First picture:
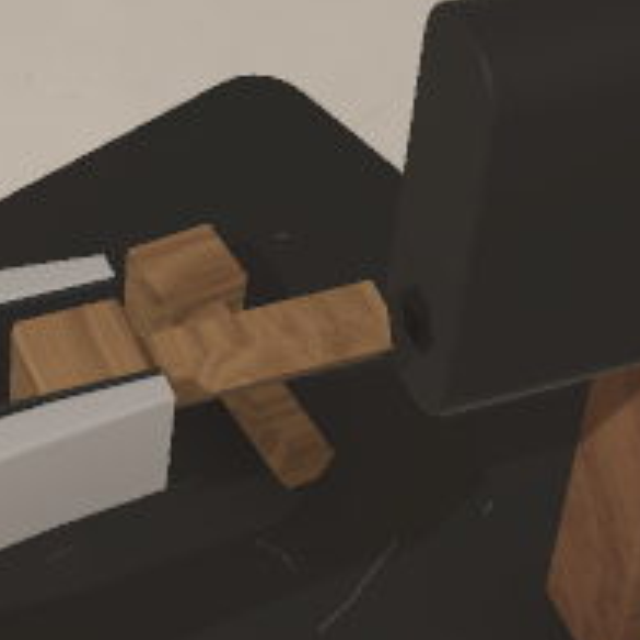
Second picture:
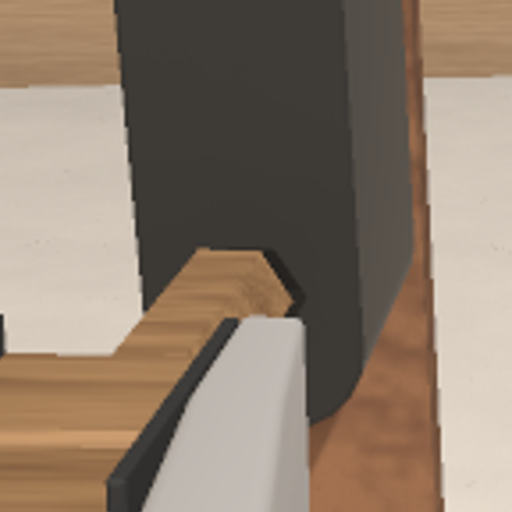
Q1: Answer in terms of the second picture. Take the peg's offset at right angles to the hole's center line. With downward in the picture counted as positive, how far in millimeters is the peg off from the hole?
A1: -2.2 mm
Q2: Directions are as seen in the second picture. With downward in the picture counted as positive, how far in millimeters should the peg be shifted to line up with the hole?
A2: +2.2 mm
